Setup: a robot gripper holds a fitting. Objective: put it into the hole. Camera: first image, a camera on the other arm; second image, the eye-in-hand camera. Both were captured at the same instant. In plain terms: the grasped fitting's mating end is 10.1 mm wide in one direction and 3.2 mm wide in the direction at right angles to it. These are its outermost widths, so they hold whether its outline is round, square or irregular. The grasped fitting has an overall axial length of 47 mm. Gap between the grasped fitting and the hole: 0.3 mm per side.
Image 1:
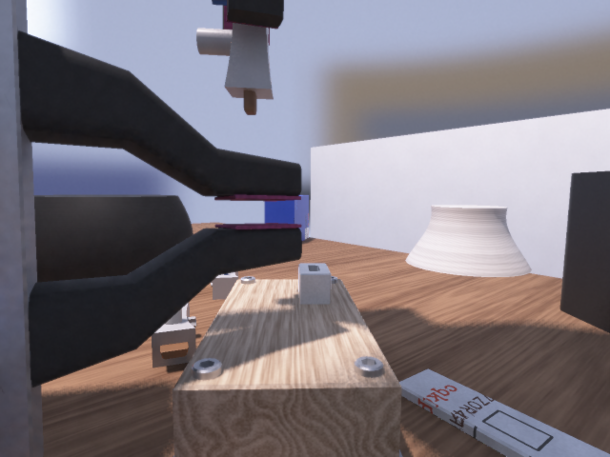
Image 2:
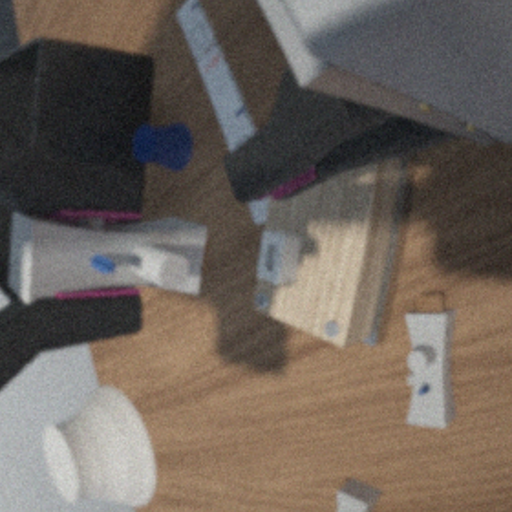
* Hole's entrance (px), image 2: [270, 256]

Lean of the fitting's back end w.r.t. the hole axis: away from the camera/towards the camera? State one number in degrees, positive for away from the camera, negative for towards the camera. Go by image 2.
1

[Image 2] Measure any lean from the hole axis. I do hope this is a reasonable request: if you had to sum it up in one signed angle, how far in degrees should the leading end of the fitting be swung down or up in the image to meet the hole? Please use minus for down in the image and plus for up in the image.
+3°
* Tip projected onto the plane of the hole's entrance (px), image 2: [321, 245]
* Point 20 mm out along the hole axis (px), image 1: [314, 212]
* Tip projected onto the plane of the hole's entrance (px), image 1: [251, 274]

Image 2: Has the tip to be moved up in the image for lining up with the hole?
No

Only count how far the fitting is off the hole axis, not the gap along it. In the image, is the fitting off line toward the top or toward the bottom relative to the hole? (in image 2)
Toward the top
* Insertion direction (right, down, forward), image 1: [-0.01, 0.99, 0.11]
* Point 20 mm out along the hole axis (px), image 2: [231, 260]
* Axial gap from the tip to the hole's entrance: 52 mm
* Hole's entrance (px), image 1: [313, 268]

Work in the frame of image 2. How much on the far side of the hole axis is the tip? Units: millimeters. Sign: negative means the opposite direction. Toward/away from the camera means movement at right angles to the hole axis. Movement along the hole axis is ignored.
-23

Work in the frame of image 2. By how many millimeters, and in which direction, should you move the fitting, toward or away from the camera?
23 mm away from the camera
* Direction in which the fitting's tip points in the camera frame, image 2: [0.84, -0.03, 0.54]
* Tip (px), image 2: [203, 254]
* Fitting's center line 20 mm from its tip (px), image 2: [135, 254]
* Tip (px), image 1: [250, 113]

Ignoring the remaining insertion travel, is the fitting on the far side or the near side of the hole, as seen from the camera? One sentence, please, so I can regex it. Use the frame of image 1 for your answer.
It is on the near side.
